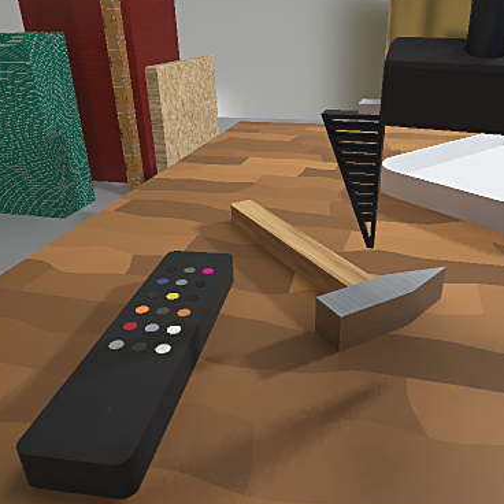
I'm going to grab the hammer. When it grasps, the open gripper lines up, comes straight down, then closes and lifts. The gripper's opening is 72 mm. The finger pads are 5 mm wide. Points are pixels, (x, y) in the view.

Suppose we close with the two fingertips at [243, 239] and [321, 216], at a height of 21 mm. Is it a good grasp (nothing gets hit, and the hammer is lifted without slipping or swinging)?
No.
